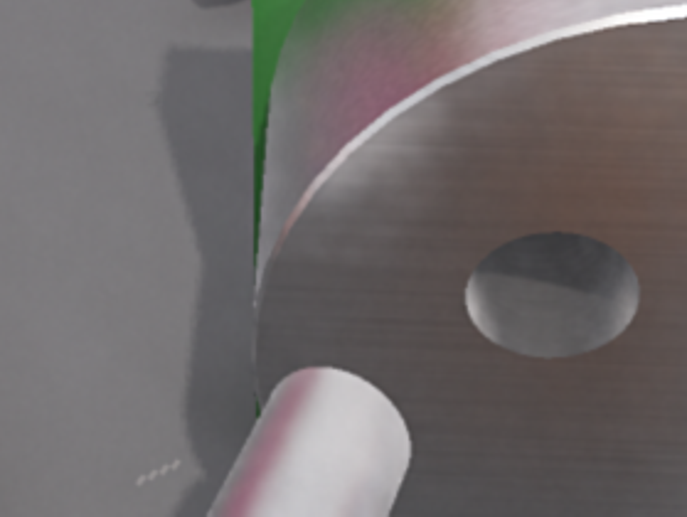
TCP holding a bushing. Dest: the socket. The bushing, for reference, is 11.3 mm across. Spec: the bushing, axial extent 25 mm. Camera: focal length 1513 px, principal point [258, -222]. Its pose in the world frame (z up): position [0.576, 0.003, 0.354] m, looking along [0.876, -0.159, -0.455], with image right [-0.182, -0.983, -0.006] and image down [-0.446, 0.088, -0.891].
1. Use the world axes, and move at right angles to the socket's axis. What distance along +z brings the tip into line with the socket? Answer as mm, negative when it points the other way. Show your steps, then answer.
Move right ≈ 17.5 mm, along [-0.24, -0.97, 0.10]
Move to the far side ≈ 0.4 mm, along [-0.02, -0.10, -0.99]
z: 17.5 × 0.1 + 0.4 × -0.99 = 1.4 mm
Answer: 1.4

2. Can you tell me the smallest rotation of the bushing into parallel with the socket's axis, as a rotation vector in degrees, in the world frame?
[-2, -8, 18]

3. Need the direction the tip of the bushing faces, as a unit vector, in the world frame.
[0.84, -0.52, -0.14]

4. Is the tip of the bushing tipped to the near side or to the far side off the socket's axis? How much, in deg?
Far side, 10 degrees

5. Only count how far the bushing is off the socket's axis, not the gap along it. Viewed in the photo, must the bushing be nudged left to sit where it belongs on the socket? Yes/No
No

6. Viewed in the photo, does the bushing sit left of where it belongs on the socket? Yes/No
Yes

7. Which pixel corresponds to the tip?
[338, 431]

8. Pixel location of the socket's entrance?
[552, 296]

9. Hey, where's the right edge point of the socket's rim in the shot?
[639, 293]

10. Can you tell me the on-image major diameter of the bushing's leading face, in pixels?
154 px

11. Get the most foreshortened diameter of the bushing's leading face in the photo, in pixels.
112 px

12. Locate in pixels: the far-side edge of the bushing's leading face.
[340, 492]

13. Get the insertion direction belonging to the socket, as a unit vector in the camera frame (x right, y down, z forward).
[0.06, -0.45, 0.89]

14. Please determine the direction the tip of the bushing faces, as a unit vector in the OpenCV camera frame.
[0.36, -0.29, 0.89]

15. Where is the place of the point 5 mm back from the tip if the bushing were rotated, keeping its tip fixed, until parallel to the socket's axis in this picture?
[337, 489]

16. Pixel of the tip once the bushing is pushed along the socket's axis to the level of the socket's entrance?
[339, 300]
